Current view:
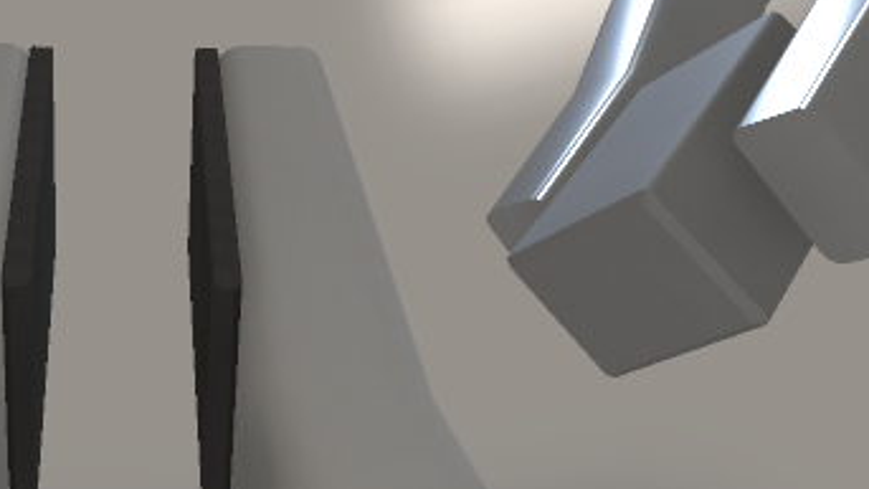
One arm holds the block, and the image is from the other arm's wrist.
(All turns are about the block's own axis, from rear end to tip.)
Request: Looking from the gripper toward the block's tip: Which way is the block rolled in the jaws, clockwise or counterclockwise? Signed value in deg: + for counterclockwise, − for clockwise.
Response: -8

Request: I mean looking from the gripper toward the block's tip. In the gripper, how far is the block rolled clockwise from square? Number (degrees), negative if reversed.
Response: 8

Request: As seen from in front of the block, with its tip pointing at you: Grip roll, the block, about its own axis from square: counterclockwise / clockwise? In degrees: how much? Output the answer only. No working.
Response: counterclockwise, 8 degrees

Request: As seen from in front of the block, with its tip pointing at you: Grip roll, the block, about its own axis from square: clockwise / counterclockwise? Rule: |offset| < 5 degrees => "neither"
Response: counterclockwise
